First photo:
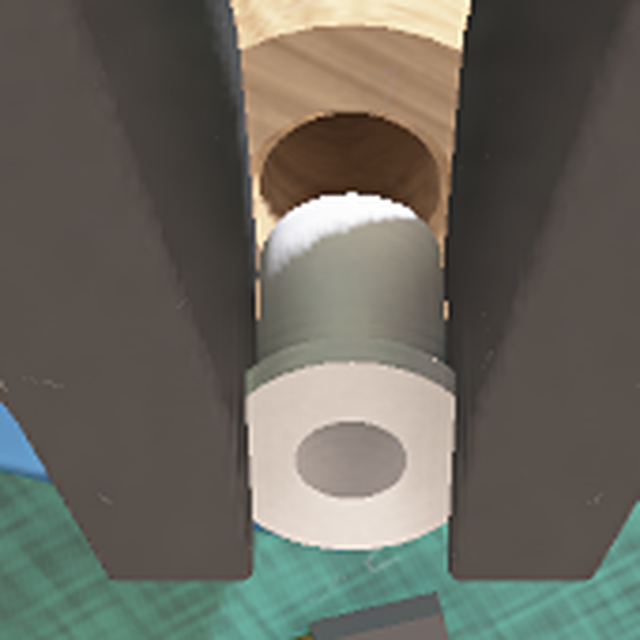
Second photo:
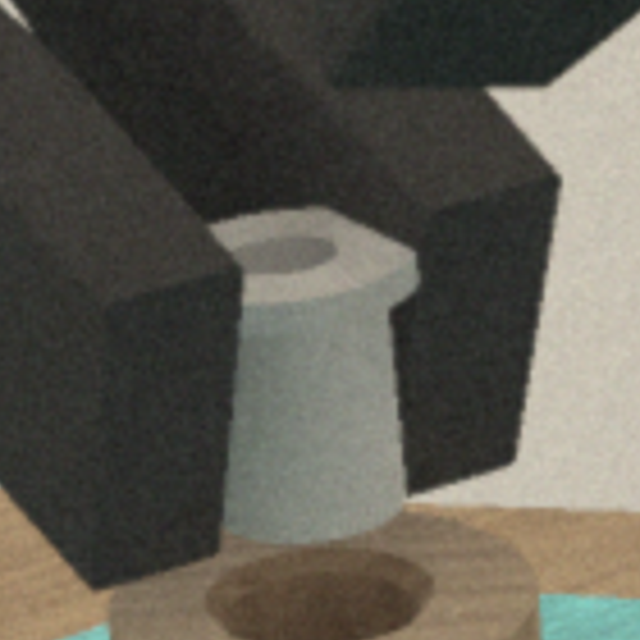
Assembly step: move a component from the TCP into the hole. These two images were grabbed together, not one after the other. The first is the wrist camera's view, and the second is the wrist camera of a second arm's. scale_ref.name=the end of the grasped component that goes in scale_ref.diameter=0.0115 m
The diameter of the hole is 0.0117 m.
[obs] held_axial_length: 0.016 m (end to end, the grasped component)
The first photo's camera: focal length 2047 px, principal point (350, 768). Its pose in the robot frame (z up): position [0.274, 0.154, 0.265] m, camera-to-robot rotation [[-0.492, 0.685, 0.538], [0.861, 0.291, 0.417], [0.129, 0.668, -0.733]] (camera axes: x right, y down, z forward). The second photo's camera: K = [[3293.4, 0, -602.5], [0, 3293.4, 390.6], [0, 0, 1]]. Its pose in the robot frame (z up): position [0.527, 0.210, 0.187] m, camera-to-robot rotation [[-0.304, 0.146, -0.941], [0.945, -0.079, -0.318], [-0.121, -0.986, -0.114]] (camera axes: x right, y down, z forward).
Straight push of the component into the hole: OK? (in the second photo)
Yes. It's lined up and straight, so guide it straight in.
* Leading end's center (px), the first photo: (351, 268)
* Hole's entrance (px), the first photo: (350, 200)
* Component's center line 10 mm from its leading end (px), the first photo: (351, 383)
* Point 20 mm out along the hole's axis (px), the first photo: (350, 426)
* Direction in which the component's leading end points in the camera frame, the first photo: [0.00, -0.82, 0.57]
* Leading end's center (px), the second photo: (308, 502)
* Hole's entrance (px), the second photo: (318, 596)
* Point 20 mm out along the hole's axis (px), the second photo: (285, 297)
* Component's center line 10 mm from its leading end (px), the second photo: (292, 352)
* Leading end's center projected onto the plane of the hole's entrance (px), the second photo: (318, 596)
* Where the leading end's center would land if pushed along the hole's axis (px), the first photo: (351, 200)
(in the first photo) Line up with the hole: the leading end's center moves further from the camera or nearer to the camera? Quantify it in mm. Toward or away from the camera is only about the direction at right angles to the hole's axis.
0.0 mm
